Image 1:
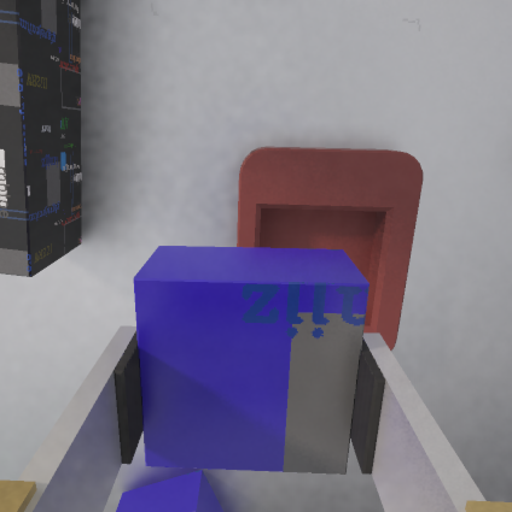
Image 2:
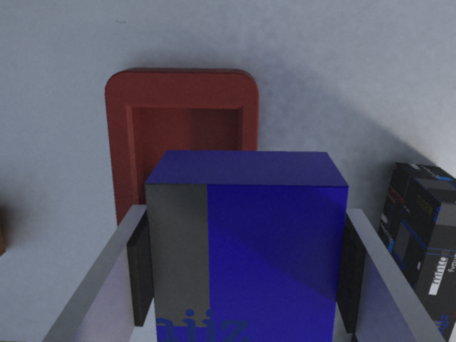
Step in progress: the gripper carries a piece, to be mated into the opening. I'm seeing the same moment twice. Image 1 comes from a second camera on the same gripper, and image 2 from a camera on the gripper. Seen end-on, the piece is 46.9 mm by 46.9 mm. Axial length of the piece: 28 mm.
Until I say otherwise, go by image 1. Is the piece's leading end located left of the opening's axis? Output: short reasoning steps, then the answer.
Leading end at (247, 330), opening at (318, 270)
Gap along the axis ≈ 59.1 mm
Pushed straight in, it lands at (248, 267)
Its miss has a component of 67.2 px left
Scale that way ≈ 2.54 px/mm
Offset = 67.2 / 2.54 = 26.5 mm
Answer: yes
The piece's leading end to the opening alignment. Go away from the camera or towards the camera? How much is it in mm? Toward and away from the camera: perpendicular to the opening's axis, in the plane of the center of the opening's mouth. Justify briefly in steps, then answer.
Image 1: leading end at (247, 330), opening at (318, 270)
Image 2: leading end at (245, 221), opening at (185, 160)
Let g be the gap along the axis, d the offset away from image 1's camera, and s the offset to the right in image 1
s ≈ -26.5 mm
In image 1 it looks 6.4 mm out along the axis: 0.33 g + 0.92 d + 0.21 s = 6.4
In image 2 it looks 9.3 mm out along the axis: 0.34 g - 0.7 d + 0.63 s = 9.3
Solving: g = 59.4 mm, d = -8.3 mm
Answer: away, 8.3 mm
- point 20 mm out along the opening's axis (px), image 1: (326, 287)
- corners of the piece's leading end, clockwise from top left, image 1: (159, 245), (342, 249), (326, 406), (166, 400)
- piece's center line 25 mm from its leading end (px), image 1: (247, 377)
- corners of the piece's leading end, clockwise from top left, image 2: (167, 149), (326, 151), (314, 286), (174, 282)
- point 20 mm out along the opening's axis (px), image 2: (178, 175)
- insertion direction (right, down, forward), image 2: [0.05, -0.33, 0.94]
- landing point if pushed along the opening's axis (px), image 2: (245, 162)
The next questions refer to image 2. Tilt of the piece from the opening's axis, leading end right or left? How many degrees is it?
0°
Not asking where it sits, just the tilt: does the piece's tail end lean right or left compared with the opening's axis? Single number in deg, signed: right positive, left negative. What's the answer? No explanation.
0
